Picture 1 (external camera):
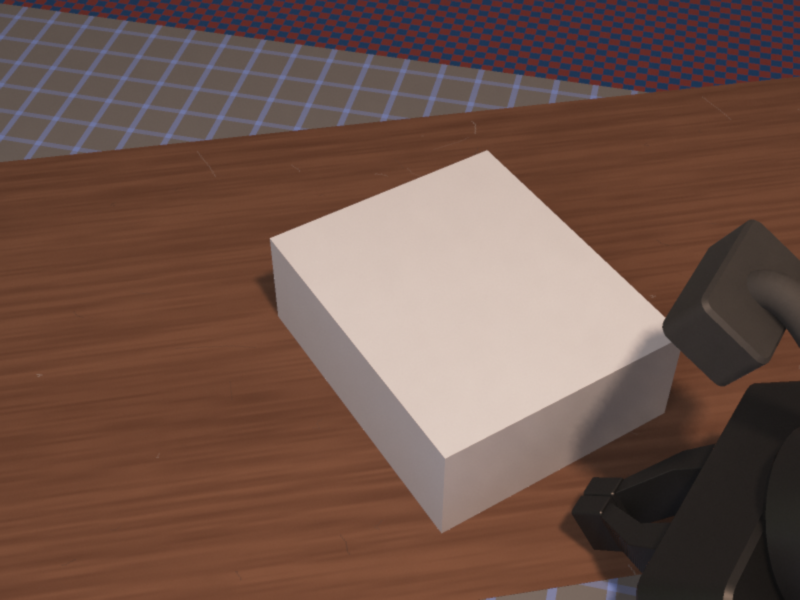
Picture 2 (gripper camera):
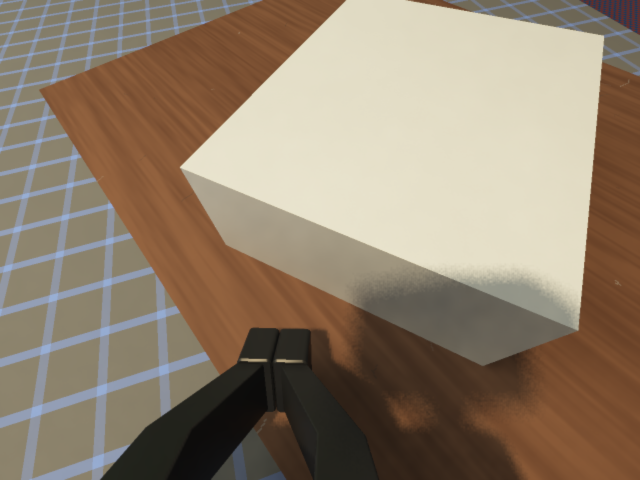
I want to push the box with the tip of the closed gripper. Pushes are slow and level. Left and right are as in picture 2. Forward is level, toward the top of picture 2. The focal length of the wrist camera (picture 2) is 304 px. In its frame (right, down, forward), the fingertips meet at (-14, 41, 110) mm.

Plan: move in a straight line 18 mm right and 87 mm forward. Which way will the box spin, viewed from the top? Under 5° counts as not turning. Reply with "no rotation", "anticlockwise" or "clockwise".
clockwise

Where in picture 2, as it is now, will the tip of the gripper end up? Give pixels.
(329, 173)

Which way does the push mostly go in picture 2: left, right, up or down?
up
